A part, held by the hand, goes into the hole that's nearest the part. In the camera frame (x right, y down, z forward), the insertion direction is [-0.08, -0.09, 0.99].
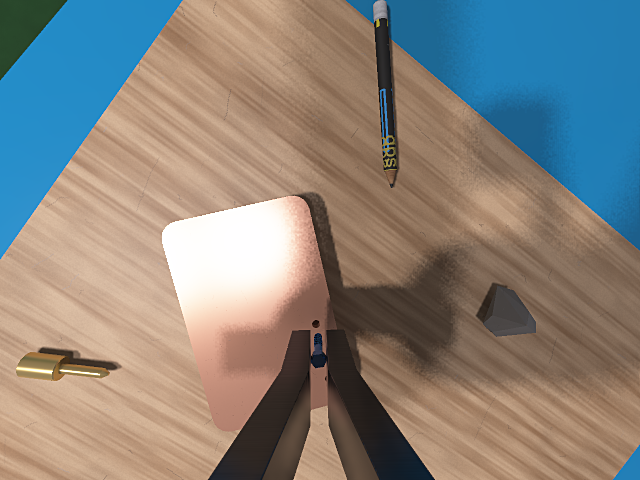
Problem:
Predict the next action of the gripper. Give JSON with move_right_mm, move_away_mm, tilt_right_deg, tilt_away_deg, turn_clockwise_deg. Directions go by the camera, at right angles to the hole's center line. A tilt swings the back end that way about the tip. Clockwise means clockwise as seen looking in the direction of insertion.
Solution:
{"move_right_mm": 0.2, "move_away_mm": -1.5, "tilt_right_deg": 5, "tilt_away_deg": -5, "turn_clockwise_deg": 0}
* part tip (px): (318, 336)
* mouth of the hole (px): (316, 324)
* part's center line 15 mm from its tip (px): (318, 353)
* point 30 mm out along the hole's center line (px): (321, 348)
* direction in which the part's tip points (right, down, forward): [-0.02, -0.18, 0.98]
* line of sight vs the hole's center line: 21°
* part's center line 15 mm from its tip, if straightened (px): (320, 350)
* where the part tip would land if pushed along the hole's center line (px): (316, 326)
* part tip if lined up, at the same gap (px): (318, 333)
